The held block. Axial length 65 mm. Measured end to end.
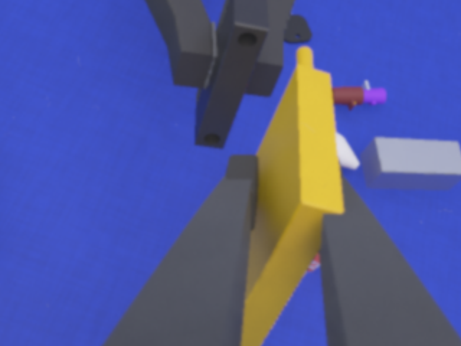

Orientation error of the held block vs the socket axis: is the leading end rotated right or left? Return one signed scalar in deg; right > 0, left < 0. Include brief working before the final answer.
Leading end at (277, 110)
50 mm back along its center line: (276, 235)
If it were straight, that would be at (288, 256)
The difference has a component of 12.3 px left
At about 4.01 px/mm, that's 12.3 / 4.01 = 3.1 mm
Its rear end leans asin(3.1 / 50) = 4° that way, so its leading end points right
=> 4
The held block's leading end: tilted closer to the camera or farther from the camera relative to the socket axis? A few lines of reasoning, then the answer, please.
If it were straight, the held block would be seen about 48° from end-on
It's seen about 38° from end-on
Its rear end leans 48 - 38 = 10° closer to the camera, so its leading end points farther from the camera
=> farther
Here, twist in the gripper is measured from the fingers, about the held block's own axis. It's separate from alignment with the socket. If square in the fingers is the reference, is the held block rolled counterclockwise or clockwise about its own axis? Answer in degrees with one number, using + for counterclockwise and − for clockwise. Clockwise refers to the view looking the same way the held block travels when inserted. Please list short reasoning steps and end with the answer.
Across its leading end, its midline runs from (270, 108) to (284, 112)
Square in the fingers, that would run from (270, 110) to (284, 110)
So it's rolled about 20° clockwise
=> -20
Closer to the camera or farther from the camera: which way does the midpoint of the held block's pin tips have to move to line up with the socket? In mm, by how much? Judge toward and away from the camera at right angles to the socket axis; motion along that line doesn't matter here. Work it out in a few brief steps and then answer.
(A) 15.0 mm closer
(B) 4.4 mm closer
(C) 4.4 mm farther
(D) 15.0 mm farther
Leading end at (277, 110), socket at (228, 93)
Gap along the axis ≈ 3.7 mm
Pushed straight in, it lands at (276, 101)
Its miss has a component of 9.8 px farther from the camera
Scale that way ≈ 2.23 px/mm
Offset = 9.8 / 2.23 = 4.4 mm
=> B
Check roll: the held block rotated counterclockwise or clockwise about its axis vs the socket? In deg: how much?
clockwise, 3 degrees
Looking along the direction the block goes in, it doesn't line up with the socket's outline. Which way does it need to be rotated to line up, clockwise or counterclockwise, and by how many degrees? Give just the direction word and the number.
counterclockwise 3
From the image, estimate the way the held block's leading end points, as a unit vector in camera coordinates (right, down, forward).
[0.00, -0.62, 0.79]
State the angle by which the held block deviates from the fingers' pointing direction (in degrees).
23 degrees
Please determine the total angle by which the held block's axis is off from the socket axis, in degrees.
11 degrees
